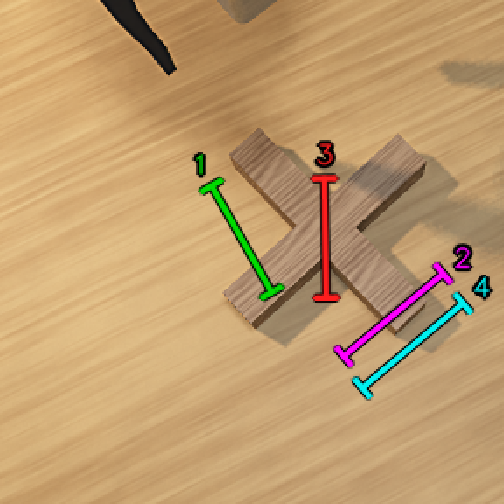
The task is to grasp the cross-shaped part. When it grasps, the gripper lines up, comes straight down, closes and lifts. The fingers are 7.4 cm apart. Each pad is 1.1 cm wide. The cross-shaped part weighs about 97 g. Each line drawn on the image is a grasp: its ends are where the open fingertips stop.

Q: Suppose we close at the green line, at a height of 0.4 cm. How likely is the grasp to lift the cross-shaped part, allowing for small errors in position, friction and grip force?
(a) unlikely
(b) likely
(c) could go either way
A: a
